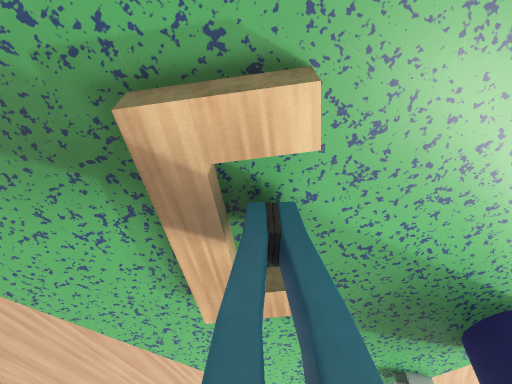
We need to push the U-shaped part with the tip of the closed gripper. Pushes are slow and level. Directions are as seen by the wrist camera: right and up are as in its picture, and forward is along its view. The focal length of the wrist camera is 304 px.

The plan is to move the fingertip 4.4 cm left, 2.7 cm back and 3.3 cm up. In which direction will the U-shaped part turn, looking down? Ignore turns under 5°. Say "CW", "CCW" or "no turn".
CCW
